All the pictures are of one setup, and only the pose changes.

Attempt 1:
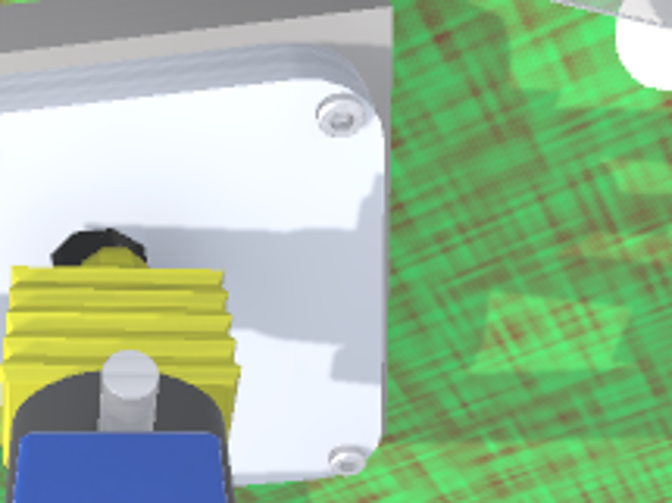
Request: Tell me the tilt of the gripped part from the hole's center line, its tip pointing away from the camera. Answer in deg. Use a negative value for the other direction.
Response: -0.2

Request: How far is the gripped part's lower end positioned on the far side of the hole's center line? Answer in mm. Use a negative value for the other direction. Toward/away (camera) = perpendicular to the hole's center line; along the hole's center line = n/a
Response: 0.9
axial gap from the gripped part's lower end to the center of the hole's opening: 0.3 mm

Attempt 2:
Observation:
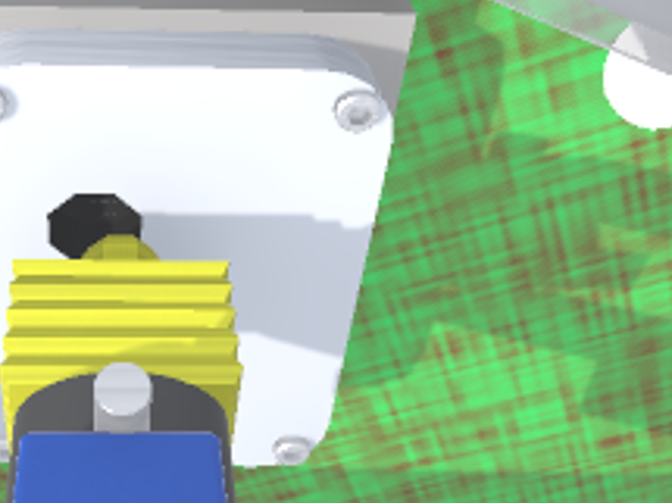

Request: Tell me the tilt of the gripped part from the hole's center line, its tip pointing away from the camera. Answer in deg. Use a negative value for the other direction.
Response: -5.0

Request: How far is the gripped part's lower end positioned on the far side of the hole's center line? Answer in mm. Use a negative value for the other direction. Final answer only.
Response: 1.7
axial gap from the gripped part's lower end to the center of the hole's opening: 3.4 mm

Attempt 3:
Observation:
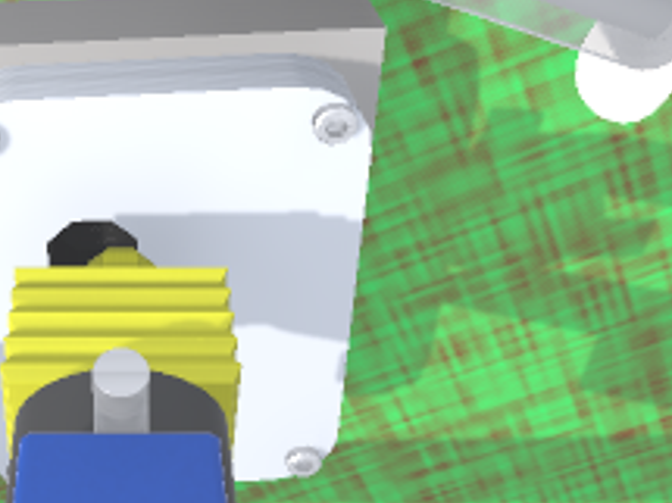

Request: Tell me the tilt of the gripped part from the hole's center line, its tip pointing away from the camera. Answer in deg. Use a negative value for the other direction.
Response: -1.8

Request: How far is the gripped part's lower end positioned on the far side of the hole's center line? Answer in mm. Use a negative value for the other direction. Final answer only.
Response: -1.5
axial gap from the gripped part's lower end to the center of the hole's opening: 4.8 mm
